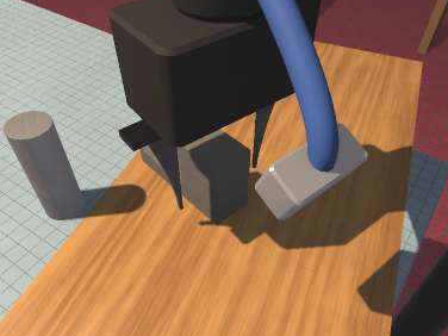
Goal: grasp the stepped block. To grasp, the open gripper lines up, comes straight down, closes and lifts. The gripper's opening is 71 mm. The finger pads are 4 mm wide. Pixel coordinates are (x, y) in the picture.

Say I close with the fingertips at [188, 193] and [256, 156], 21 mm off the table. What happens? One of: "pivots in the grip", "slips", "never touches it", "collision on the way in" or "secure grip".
secure grip
